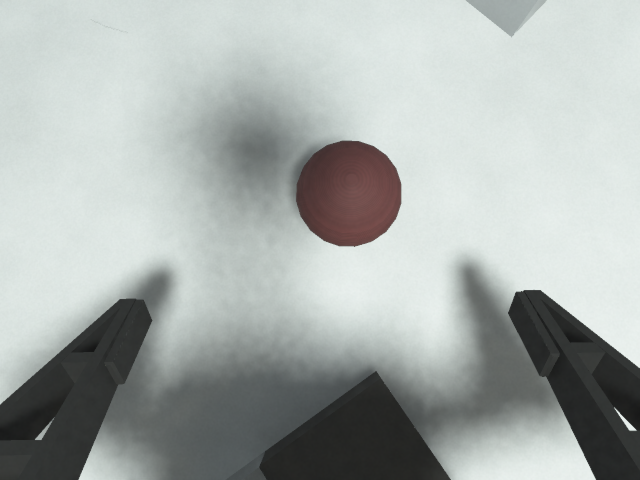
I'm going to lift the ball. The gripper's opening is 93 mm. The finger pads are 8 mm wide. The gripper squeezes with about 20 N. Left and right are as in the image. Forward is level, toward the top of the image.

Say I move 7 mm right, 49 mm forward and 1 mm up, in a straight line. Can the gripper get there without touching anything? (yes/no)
yes

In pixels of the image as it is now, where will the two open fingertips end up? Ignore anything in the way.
(182, 127) and (525, 117)

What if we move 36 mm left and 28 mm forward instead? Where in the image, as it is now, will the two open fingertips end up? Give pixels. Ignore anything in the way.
(21, 206) and (366, 197)

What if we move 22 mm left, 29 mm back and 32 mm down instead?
(120, 396) and (404, 391)
